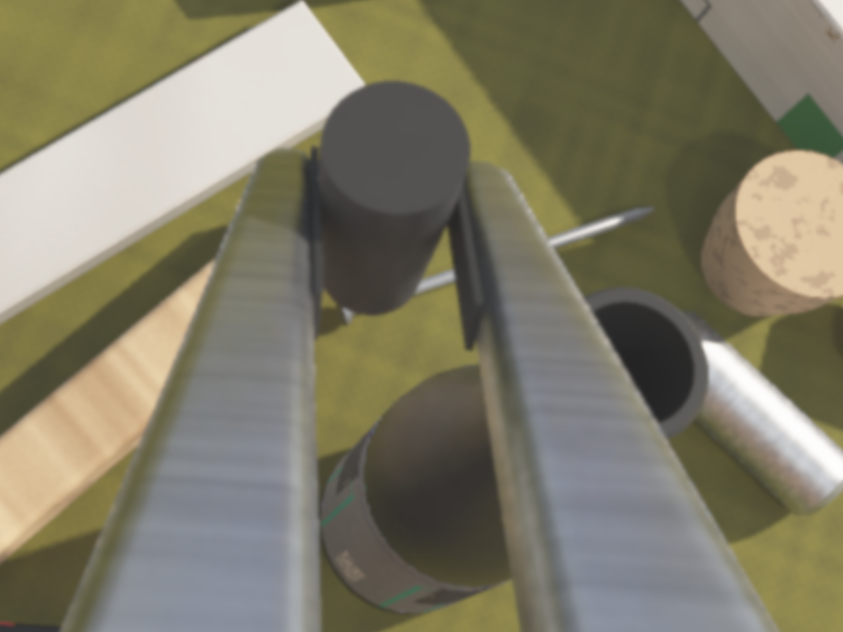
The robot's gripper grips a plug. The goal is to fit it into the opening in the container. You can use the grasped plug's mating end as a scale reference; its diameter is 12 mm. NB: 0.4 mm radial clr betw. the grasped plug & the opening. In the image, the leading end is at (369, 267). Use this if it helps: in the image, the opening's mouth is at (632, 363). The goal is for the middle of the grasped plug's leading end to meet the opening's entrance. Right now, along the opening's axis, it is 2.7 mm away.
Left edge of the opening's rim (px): (570, 361)
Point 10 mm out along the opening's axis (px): (668, 337)

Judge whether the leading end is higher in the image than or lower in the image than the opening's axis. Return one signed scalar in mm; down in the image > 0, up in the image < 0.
-8

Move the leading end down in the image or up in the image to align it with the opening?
Down

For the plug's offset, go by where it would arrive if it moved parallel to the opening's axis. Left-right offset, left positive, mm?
27 mm

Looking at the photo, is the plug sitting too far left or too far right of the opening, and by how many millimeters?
Too far left, 27 mm
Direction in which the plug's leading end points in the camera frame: [0.01, 0.46, 0.89]
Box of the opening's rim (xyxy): [570, 301, 694, 426]
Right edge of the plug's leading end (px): (421, 266)

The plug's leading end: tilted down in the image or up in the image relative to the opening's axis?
Down

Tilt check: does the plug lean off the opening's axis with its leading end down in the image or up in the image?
Down
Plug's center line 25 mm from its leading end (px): (394, 152)
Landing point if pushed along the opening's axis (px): (364, 275)
